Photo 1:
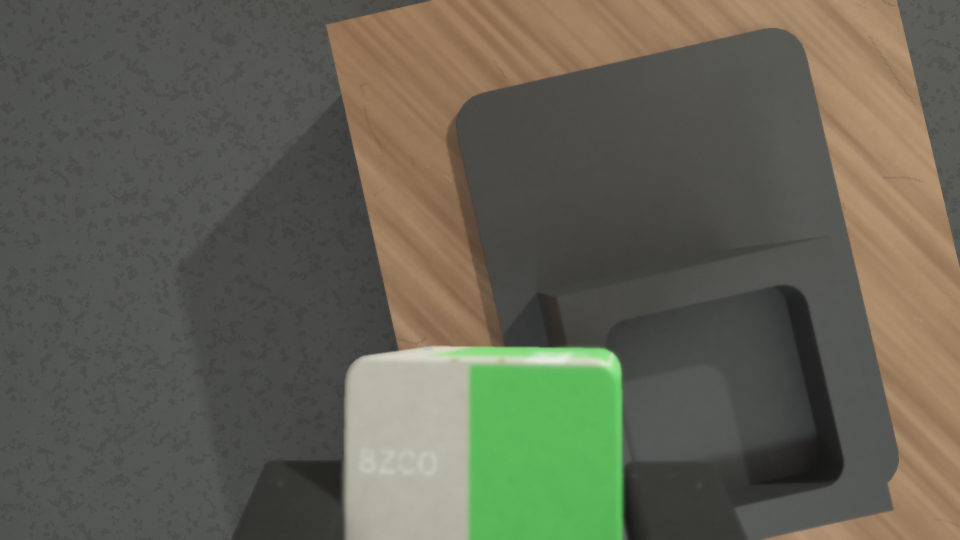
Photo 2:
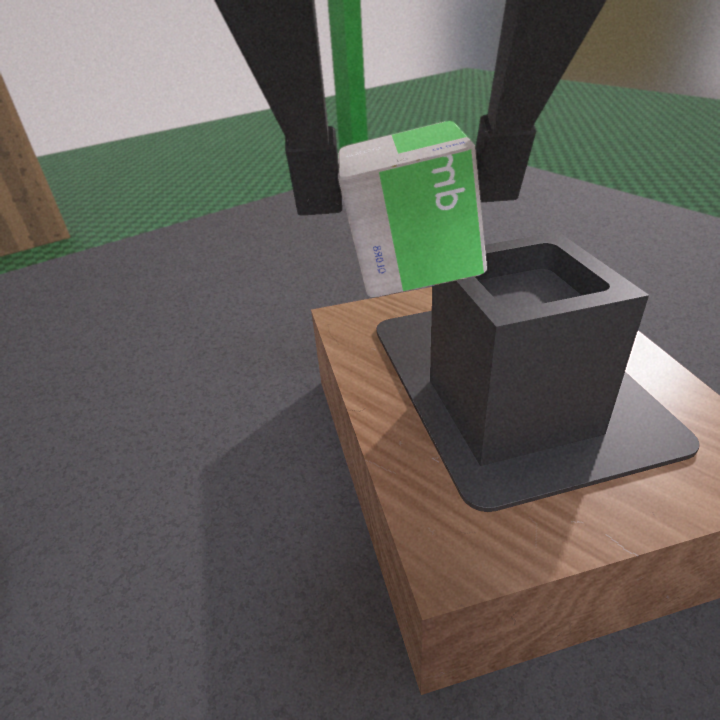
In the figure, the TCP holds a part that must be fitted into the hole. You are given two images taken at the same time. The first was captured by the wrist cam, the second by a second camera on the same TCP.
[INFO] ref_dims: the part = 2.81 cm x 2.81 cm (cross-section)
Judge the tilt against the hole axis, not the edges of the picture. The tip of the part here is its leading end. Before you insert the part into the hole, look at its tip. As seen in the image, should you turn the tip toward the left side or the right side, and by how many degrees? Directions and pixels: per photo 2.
The left side, 9.7 degrees

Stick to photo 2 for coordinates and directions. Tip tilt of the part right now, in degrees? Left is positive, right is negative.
-9.7°

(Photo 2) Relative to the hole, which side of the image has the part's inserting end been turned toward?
Right

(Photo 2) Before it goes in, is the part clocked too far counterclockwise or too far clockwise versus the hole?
clockwise

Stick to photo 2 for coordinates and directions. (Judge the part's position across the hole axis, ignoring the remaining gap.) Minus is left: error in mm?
-28 mm

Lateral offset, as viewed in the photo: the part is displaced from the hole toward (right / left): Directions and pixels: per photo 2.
Left

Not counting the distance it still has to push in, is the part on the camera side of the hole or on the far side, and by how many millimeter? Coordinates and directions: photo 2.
On the camera side, 13 mm.

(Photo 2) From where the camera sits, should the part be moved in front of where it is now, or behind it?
behind
